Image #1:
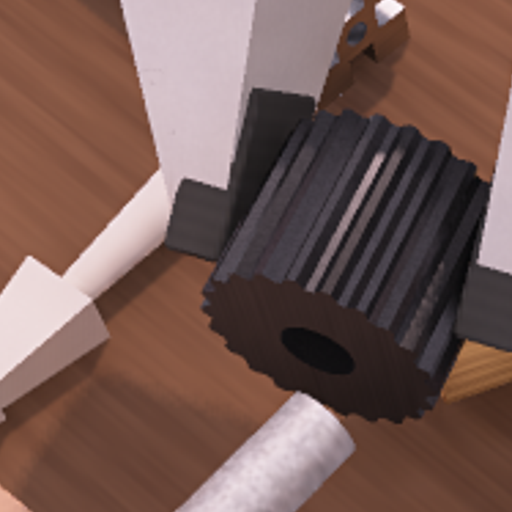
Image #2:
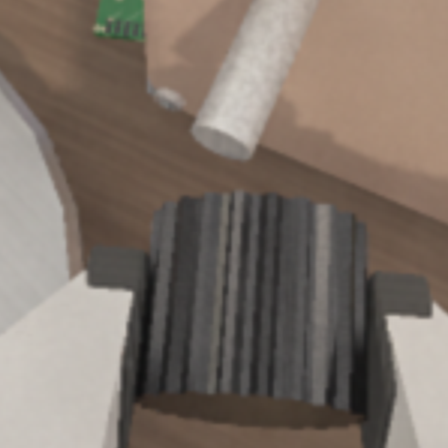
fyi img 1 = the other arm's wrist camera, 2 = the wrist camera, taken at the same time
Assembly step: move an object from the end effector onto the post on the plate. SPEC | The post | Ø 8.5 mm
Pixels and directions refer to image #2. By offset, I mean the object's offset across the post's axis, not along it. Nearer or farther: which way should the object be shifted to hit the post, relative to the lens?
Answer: Nearer
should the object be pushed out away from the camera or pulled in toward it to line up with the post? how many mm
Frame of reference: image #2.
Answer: pulled in toward the camera, 3.0 mm
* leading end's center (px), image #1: (317, 351)
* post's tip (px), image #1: (324, 422)
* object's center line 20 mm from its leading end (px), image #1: (392, 205)
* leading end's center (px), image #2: (259, 226)
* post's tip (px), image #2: (221, 143)
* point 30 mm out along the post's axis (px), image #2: (119, 365)
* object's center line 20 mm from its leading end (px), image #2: (250, 391)
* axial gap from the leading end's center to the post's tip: 7.0 mm
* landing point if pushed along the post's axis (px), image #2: (279, 178)
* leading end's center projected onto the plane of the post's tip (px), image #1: (272, 395)
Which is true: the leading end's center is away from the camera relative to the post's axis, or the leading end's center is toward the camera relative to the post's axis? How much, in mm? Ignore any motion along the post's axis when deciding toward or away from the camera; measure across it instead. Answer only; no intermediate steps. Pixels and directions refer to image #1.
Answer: away, 7.3 mm
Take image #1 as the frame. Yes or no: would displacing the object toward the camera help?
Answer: Yes
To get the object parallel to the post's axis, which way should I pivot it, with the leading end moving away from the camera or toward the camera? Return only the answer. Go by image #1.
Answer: away
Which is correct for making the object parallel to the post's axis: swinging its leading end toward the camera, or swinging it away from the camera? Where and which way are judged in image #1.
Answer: away
